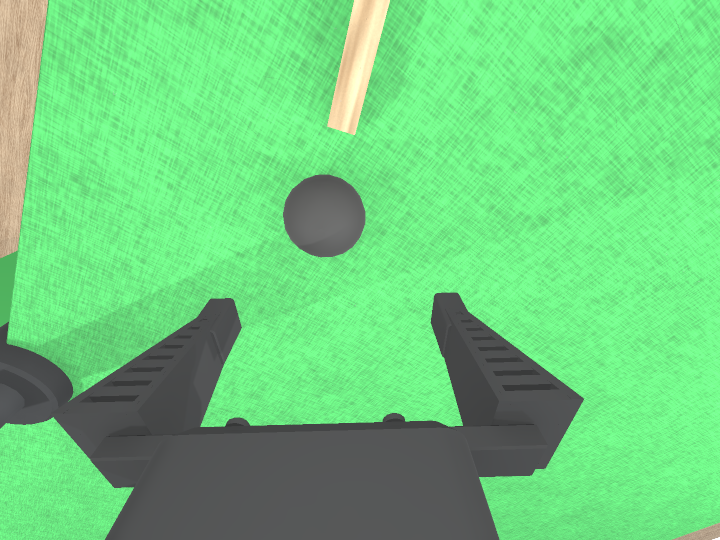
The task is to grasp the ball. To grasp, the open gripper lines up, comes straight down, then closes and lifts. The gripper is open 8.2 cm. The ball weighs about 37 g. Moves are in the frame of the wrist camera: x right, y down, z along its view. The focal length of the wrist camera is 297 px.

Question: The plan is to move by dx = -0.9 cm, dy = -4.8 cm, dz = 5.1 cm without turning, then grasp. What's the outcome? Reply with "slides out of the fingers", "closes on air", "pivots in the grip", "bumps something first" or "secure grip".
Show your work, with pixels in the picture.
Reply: Open fingertips: [258, 220] and [396, 217]
Their height above the table: 2.9 cm
Way in: clear.
The fingers overlap it by 2.0 cm from their tips.
Width at the pads: 4.6 cm
Once gripped, the pads press on it about 10° from head-on.
Weight: about 37 g
Center of mass: [324, 217], 0.1 cm horizontally from the middle of where it's gripped
The pads can hold that.
Answer: secure grip
